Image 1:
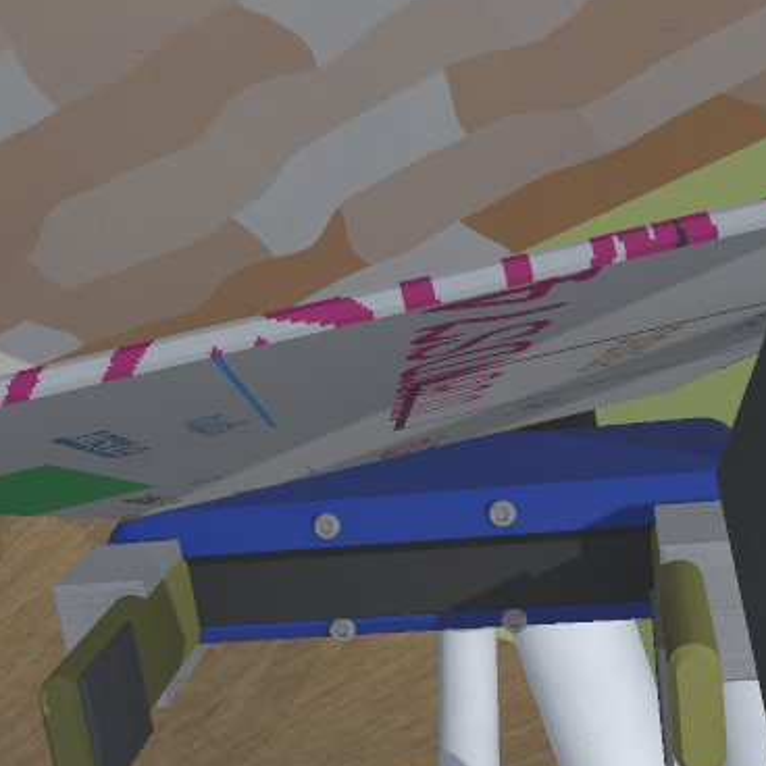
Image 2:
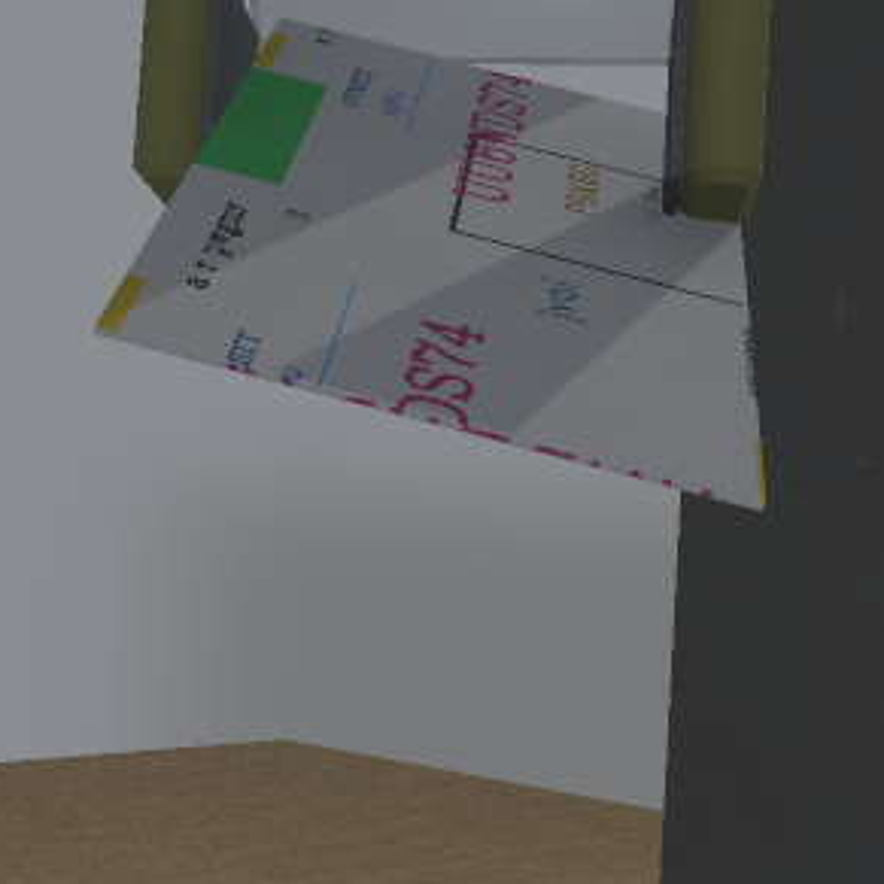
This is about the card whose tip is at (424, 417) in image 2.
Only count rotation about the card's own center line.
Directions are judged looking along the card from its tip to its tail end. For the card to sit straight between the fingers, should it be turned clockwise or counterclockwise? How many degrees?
14° counterclockwise

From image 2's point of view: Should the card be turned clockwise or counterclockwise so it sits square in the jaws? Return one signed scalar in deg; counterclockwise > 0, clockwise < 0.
14

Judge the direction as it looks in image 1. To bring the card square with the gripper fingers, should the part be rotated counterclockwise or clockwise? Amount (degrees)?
14° clockwise
